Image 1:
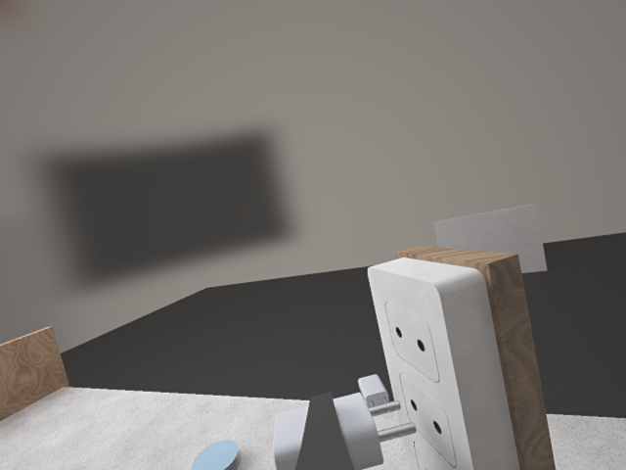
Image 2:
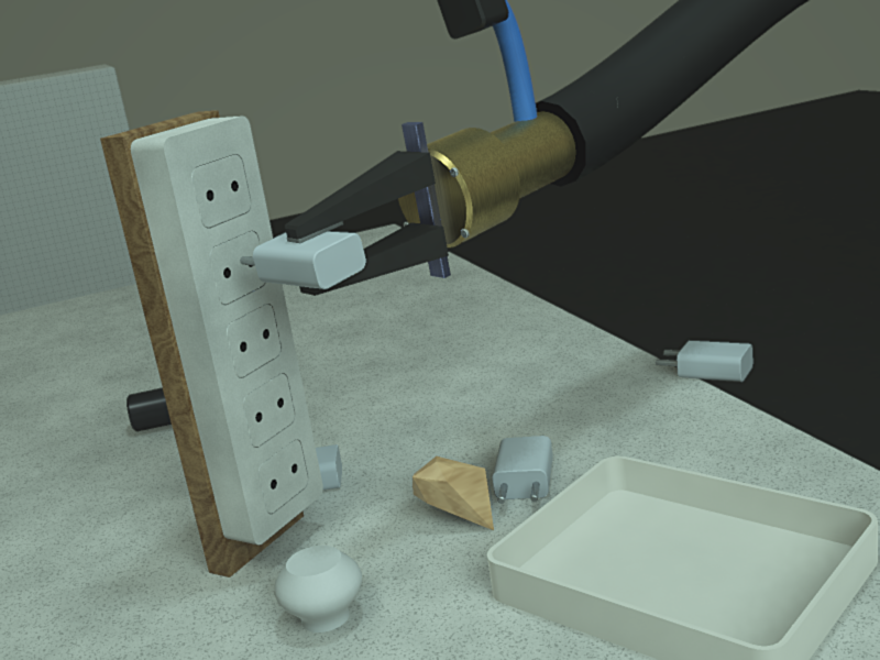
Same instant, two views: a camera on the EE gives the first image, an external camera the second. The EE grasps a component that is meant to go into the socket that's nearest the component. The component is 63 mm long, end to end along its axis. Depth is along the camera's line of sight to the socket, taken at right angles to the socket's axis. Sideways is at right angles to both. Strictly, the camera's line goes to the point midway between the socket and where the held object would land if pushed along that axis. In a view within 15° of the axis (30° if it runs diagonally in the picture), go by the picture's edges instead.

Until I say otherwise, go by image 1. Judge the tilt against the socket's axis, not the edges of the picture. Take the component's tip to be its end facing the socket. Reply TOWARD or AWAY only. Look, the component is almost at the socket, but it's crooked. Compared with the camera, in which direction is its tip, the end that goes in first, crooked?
TOWARD

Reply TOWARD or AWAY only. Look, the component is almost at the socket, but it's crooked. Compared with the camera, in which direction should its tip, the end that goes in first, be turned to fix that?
AWAY

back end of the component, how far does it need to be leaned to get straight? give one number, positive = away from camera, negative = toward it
-8°

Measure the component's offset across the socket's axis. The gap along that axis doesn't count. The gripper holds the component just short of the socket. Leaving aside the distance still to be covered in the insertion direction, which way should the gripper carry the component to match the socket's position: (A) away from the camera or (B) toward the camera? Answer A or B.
A

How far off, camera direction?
6.7 mm too close to the camera.

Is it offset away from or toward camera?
Toward

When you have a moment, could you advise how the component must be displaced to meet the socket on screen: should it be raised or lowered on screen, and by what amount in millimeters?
Lowered, 3.1 mm

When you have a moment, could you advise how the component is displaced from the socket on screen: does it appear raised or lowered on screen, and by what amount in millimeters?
Raised, 3.1 mm

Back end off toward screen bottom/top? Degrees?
Toward screen top, 7°

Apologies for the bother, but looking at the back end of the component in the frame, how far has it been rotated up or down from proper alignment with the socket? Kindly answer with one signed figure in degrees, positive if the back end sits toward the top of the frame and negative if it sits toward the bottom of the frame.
+7°
